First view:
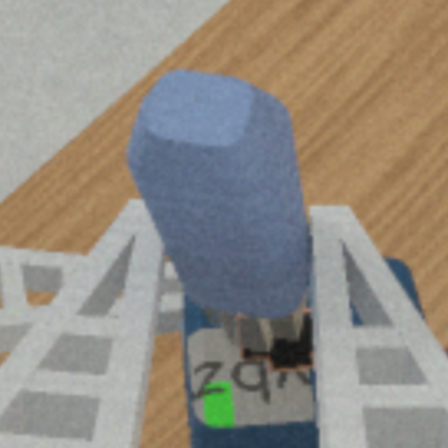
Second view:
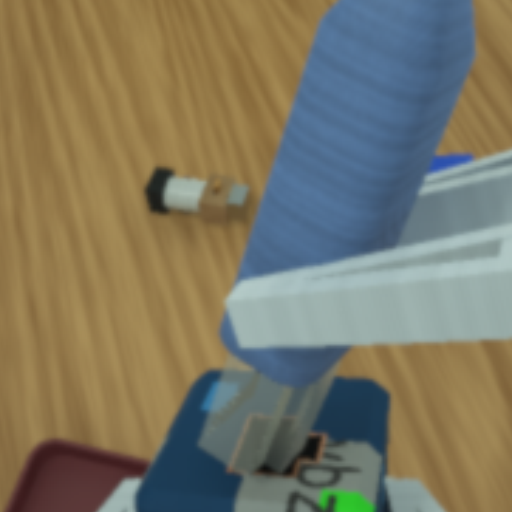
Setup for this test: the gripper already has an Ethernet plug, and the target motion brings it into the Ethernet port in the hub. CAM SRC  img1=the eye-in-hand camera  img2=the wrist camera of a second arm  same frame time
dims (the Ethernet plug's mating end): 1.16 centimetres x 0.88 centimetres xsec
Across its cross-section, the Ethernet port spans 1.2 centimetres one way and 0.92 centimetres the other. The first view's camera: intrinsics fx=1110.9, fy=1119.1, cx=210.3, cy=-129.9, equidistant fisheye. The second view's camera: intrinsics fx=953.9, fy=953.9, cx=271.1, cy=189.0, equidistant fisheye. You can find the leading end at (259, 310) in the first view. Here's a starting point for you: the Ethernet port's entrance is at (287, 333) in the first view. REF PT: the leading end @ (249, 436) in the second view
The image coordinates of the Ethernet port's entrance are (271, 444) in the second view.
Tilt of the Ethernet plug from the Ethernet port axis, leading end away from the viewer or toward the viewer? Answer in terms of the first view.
Away

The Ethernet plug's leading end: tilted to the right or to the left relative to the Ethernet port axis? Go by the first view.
Right

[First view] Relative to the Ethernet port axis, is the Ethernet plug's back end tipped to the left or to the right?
Left

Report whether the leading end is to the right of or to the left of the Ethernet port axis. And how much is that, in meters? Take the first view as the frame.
Left, 0.004 m

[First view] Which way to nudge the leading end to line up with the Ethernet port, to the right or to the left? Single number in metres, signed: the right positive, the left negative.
0.004

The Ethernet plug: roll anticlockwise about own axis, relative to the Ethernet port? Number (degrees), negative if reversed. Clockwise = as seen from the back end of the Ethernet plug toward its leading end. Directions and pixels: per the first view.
-20

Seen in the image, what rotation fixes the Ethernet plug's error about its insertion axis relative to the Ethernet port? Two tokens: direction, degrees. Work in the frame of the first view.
anticlockwise 20

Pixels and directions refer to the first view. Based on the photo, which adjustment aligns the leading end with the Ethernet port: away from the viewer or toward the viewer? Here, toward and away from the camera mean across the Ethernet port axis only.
Toward

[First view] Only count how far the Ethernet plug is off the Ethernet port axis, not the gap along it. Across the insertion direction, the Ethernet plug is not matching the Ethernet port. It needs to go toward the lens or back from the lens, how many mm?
Toward the lens, 1 mm.
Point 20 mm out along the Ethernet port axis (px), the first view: (296, 231)
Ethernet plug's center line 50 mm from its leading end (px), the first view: (207, 135)
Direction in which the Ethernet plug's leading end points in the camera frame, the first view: [0.13, 0.65, 0.74]
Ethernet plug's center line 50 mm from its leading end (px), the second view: (403, 28)
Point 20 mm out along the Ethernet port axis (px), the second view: (267, 288)
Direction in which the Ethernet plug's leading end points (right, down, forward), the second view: [-0.27, 0.82, 0.50]
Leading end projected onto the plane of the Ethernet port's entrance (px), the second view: (250, 459)
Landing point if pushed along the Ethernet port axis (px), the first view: (258, 325)
